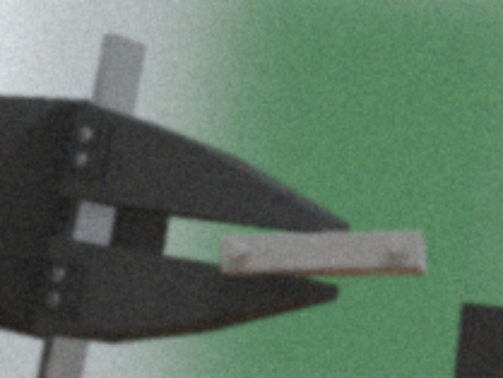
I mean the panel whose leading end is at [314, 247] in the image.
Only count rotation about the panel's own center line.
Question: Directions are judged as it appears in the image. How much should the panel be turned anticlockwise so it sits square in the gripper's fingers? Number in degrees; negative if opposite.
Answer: -11

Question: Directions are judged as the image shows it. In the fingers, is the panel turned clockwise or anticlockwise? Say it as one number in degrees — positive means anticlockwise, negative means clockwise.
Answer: 11

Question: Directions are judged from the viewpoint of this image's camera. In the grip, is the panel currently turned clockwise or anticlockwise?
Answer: anticlockwise

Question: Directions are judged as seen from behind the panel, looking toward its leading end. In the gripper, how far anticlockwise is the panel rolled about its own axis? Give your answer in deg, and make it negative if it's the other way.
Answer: -11
